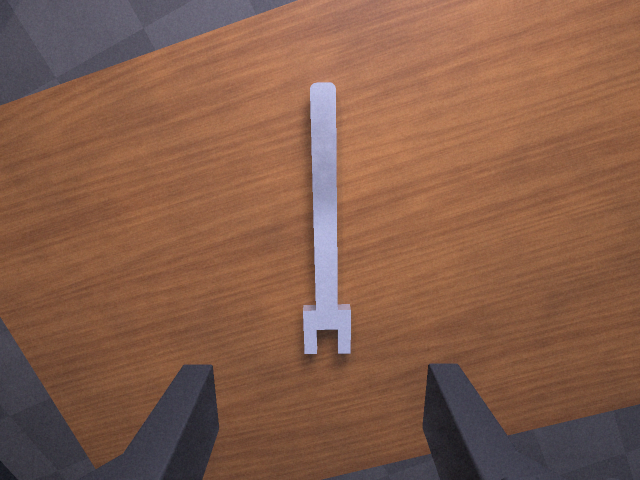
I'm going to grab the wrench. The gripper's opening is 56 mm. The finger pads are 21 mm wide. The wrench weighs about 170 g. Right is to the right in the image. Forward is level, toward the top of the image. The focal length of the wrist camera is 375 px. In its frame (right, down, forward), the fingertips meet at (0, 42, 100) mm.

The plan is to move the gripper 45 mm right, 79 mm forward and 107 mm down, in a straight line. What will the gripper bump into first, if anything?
Nothing
